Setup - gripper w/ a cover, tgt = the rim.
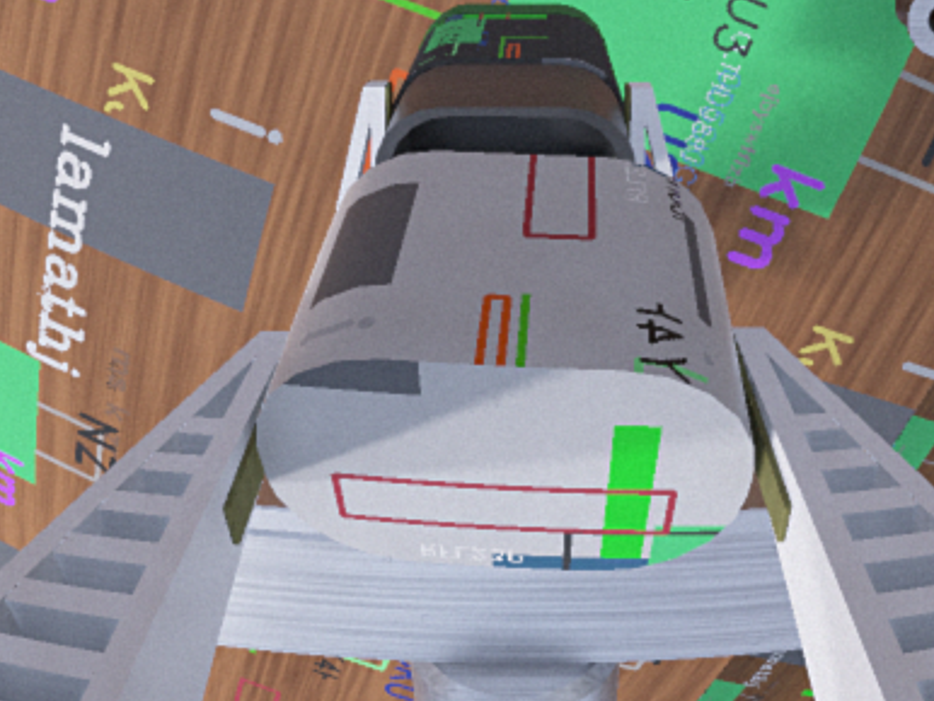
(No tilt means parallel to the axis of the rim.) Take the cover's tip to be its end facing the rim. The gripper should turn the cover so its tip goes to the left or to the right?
So the tip goes to the left.

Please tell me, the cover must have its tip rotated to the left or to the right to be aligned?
To the left.

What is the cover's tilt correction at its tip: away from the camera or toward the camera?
The tip needs 10° away from the camera.

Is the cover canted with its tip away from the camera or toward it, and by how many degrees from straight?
Tip toward the camera, 10°

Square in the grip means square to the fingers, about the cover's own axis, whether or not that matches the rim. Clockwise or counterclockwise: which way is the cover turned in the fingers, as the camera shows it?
clockwise

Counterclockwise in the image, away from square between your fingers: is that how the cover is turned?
No

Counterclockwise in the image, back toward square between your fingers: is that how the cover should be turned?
Yes

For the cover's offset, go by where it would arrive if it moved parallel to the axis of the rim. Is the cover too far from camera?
No

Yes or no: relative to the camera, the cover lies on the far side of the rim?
No

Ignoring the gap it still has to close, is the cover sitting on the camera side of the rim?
Yes

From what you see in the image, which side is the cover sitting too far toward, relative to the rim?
The right

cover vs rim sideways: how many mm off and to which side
3 mm, right
